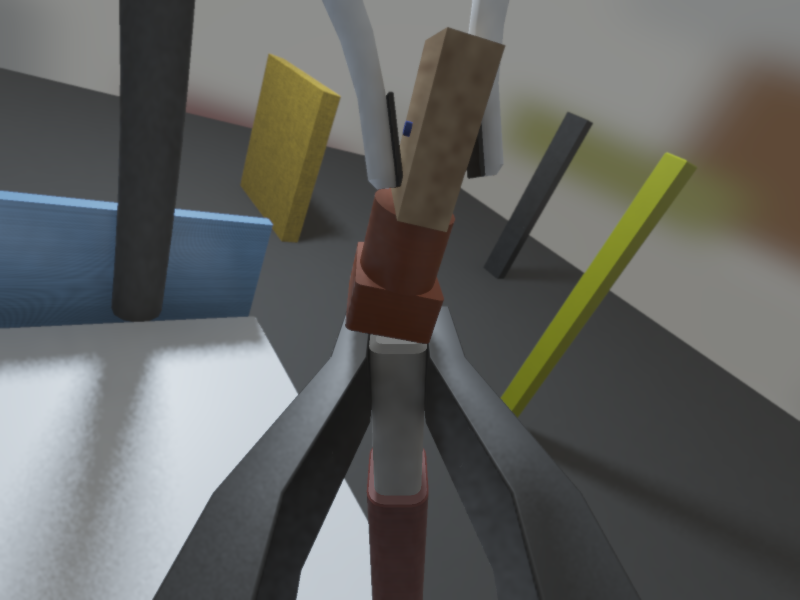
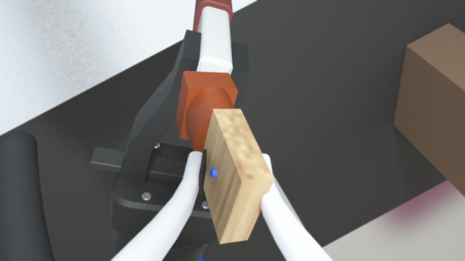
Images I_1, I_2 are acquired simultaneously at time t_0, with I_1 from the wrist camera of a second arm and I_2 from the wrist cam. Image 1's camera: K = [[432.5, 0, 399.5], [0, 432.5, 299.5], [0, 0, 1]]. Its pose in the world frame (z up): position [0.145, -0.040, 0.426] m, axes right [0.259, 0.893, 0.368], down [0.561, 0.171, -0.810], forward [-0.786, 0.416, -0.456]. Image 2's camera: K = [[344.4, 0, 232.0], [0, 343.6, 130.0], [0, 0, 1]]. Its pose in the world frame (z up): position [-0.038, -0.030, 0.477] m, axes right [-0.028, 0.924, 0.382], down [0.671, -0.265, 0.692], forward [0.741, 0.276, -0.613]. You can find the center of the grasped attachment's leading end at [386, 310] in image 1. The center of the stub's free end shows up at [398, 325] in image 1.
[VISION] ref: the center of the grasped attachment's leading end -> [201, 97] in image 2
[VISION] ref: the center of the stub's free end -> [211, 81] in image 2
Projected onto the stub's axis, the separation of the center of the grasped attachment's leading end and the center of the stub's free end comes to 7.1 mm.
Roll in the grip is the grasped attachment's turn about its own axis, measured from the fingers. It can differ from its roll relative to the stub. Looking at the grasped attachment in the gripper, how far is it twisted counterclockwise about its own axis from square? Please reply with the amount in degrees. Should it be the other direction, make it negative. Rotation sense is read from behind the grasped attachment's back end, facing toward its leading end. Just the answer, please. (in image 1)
-11.6
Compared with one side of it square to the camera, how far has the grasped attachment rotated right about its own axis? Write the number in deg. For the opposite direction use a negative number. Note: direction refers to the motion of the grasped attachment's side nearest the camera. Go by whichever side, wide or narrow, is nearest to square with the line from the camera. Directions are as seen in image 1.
9.2
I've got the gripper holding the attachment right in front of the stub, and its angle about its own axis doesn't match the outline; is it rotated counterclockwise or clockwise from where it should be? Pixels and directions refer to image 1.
It's rotated 3.4° counterclockwise from where it should be.
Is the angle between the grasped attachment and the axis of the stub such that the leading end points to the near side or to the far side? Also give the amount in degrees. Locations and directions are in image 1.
1.8° to the near side
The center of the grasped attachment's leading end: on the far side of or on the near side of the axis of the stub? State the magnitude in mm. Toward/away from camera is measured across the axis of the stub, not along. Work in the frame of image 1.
4.3 mm to the near side
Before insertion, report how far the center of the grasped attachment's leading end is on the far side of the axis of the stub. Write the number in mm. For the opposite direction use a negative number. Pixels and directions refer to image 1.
-4.3
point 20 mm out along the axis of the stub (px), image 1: [398, 255]
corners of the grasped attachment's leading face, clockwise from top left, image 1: [349, 280], [418, 294], [430, 345], [344, 330]
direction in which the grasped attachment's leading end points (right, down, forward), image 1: [-0.25, 0.87, 0.43]
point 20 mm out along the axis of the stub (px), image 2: [211, 109]
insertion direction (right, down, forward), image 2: [-0.04, -0.66, 0.75]
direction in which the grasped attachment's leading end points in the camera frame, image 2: [-0.28, -0.66, 0.70]
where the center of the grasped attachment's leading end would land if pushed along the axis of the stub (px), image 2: [202, 88]
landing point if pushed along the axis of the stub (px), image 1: [386, 334]
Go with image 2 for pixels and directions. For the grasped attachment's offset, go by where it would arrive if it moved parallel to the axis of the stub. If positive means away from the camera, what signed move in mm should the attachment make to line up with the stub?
-3.6 mm
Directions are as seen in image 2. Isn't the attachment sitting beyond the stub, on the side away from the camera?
Yes
